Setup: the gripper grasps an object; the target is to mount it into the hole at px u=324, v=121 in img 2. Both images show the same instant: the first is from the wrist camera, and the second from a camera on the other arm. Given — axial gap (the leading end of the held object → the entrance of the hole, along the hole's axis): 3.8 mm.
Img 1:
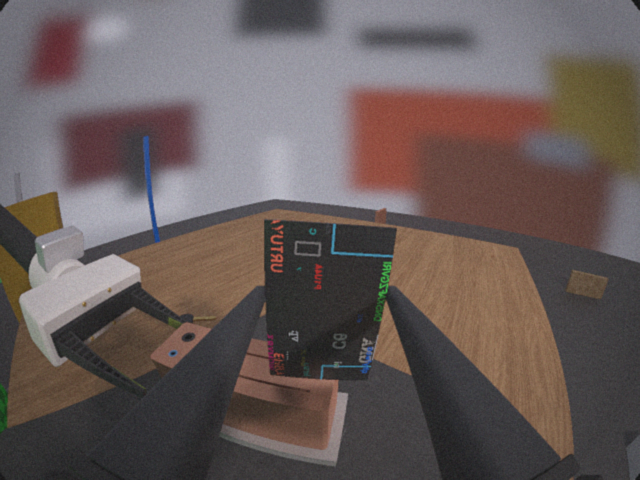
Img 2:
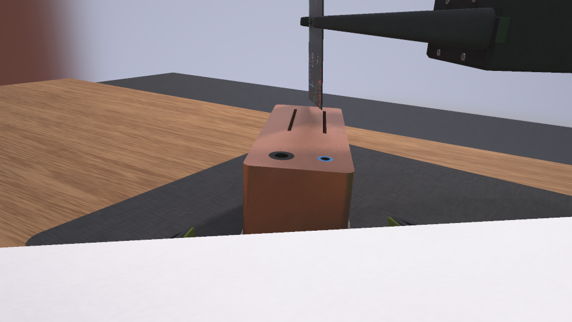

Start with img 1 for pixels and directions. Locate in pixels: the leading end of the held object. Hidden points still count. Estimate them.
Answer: x=318, y=379

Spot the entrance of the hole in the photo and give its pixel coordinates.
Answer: x=262, y=381

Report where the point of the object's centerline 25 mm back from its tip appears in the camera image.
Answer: x=321, y=345

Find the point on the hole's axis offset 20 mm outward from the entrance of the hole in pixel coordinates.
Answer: x=256, y=358

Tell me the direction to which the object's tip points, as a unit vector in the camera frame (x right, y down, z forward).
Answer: [-0.06, 0.96, 0.27]

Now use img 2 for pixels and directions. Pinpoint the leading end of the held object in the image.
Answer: x=314, y=103

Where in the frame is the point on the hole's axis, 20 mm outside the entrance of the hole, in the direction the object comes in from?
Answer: x=327, y=88

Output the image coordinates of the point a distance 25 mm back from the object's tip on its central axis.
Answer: x=315, y=66

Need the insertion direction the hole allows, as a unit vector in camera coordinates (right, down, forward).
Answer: [-0.05, 0.94, 0.35]

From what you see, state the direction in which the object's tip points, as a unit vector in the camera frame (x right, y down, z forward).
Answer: [0.01, 0.96, 0.29]

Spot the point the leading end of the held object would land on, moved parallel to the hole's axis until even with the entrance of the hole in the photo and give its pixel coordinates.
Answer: x=314, y=109

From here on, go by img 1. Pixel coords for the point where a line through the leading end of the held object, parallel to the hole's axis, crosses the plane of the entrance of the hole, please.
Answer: x=318, y=383

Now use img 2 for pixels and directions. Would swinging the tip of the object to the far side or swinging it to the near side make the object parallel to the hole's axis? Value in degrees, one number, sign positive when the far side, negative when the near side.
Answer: +3

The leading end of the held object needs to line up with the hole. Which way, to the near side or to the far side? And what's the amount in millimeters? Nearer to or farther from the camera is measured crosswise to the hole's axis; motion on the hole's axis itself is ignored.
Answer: 31 mm to the near side

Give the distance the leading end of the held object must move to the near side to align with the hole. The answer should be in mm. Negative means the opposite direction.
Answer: +31

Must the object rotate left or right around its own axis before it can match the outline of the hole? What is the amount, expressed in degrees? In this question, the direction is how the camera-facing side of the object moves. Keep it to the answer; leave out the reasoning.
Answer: 10 degrees left

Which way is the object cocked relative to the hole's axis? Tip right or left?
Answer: Right

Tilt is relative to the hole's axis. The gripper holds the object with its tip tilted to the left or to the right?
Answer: The tip is tilted to the right.
